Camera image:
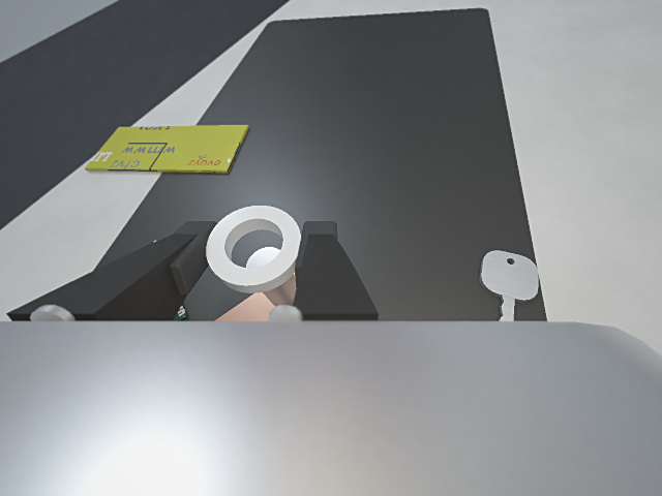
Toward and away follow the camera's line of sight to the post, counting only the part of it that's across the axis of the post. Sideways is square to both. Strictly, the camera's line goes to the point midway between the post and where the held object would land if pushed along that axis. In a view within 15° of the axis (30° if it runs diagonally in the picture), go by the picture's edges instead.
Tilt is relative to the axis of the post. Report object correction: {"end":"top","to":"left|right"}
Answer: {"end":"top","to":"left"}

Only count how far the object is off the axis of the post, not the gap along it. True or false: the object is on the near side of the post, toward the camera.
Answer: True

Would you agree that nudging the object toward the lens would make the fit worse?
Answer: Yes

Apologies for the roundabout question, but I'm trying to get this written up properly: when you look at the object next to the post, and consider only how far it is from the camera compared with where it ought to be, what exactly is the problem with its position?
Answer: It's too close to the camera

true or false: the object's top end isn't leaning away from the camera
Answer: true

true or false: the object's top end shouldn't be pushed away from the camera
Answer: false

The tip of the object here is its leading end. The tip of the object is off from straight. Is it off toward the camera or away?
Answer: away
